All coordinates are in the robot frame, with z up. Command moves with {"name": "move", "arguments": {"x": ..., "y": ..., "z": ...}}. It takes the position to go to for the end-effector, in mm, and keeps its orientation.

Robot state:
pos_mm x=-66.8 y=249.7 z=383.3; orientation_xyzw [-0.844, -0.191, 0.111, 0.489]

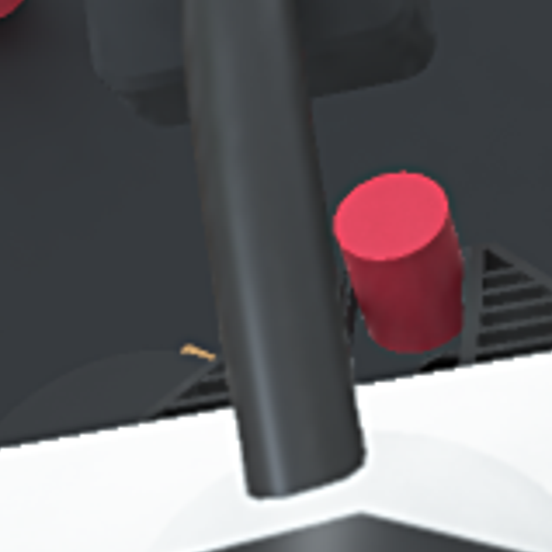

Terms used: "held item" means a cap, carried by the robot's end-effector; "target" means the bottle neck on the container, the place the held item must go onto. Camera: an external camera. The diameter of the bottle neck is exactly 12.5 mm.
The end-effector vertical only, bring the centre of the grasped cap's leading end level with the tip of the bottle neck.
{"name": "move", "arguments": {"x": -66.8, "y": 249.7, "z": 371.0}}

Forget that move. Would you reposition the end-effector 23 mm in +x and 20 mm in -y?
{"name": "move", "arguments": {"x": -43.8, "y": 229.7, "z": 383.3}}
